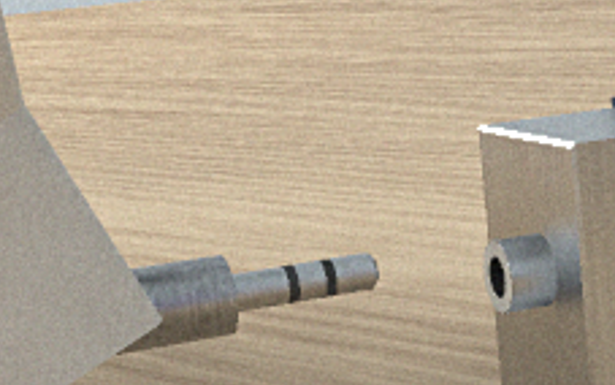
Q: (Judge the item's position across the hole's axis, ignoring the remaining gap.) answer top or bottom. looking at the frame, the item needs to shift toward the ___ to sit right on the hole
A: bottom

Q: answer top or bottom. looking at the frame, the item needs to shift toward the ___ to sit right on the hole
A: bottom
